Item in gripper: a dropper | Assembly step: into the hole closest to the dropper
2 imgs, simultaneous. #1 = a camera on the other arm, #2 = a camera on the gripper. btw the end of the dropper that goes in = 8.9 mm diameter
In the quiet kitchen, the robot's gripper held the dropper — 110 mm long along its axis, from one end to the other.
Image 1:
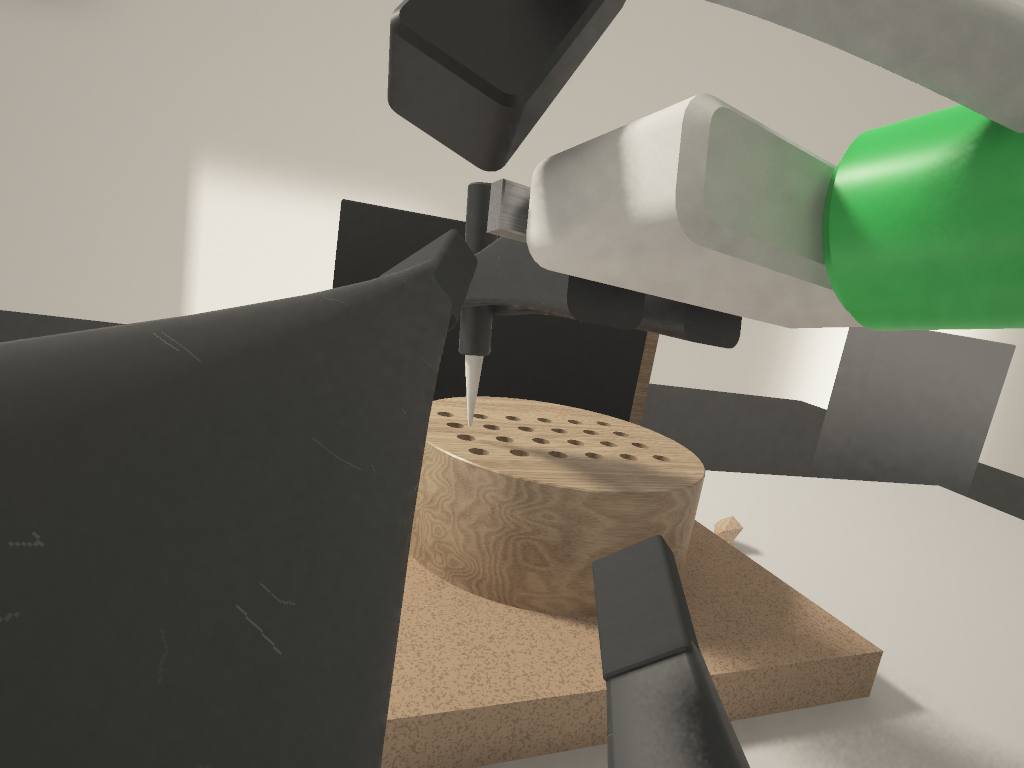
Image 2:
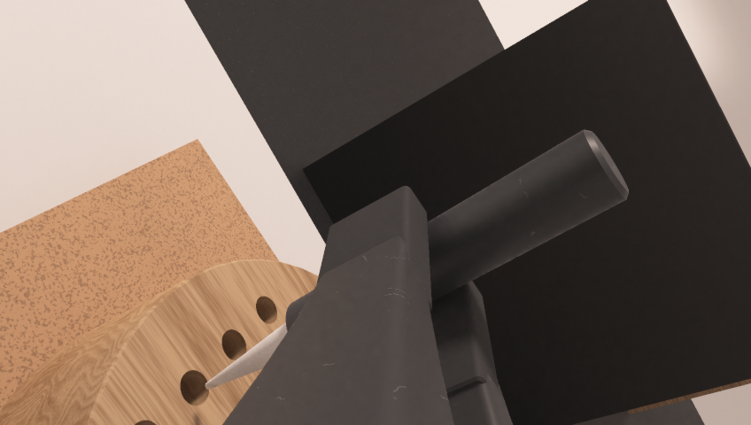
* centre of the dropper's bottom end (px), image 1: (469, 425)
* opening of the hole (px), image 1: (466, 437)
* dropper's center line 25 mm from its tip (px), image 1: (473, 373)
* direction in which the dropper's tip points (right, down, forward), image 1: [-0.07, 0.99, 0.15]
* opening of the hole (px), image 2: (194, 387)
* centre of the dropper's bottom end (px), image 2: (207, 386)
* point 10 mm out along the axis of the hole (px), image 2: (220, 377)
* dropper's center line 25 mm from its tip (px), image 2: (277, 347)
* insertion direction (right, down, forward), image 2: [-0.79, 0.40, 0.46]
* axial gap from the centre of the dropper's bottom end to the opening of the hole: 6 mm
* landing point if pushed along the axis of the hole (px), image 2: (191, 392)
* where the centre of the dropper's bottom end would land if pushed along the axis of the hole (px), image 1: (467, 438)
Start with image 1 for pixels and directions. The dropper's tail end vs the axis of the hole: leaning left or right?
left
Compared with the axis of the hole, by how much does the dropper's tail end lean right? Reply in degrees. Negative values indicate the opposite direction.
-5
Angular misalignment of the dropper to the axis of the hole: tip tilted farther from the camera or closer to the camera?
closer
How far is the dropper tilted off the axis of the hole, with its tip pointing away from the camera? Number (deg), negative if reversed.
-2
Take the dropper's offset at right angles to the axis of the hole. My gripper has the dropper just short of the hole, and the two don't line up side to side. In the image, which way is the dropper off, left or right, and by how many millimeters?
Right, 1 mm
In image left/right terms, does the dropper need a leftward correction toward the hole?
Yes
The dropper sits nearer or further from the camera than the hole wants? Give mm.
Nearer, 2 mm.
